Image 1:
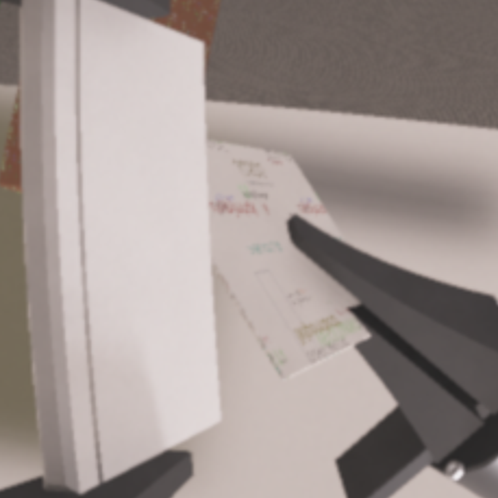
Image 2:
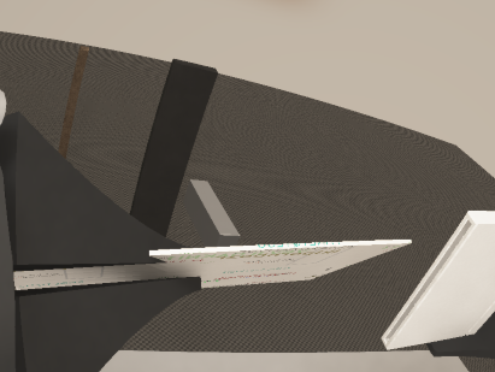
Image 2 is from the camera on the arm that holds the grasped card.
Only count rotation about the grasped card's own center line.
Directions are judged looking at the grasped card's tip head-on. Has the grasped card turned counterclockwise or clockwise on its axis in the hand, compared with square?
Clockwise
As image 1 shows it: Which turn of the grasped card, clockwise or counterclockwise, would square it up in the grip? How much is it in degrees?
Counterclockwise, 9°
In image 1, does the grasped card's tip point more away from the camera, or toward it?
Toward
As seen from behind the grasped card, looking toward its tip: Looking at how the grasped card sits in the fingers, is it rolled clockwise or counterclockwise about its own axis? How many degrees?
Counterclockwise, 9°
